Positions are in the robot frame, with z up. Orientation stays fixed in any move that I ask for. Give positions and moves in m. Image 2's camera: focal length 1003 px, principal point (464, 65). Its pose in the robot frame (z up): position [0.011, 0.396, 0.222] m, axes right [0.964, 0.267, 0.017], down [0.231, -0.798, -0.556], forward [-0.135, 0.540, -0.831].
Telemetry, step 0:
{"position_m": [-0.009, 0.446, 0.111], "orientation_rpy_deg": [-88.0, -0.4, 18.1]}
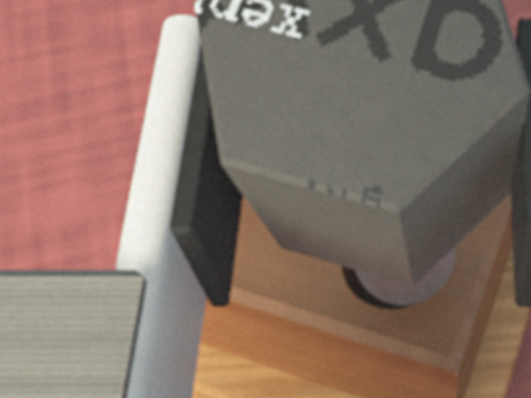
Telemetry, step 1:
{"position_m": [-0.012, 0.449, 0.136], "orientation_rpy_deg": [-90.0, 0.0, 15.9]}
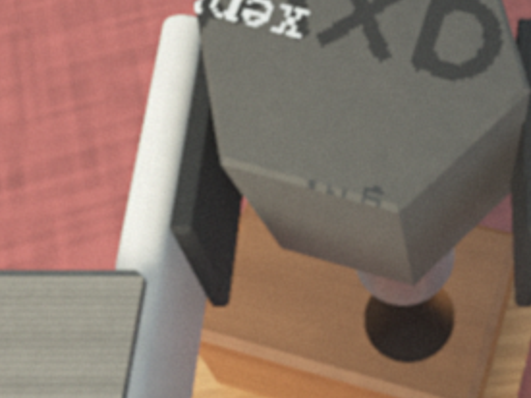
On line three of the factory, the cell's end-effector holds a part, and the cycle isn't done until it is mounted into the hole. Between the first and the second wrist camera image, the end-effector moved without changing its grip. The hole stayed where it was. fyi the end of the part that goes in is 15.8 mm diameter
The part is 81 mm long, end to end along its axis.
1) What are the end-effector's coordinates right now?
[-0.012, 0.449, 0.136]
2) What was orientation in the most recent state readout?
[-90.0, 0.0, 15.9]
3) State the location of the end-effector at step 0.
[-0.009, 0.446, 0.111]
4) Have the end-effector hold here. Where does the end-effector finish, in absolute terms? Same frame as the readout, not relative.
[-0.012, 0.449, 0.136]
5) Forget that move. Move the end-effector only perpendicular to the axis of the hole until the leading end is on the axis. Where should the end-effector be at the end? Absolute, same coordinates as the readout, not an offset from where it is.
[-0.012, 0.449, 0.136]
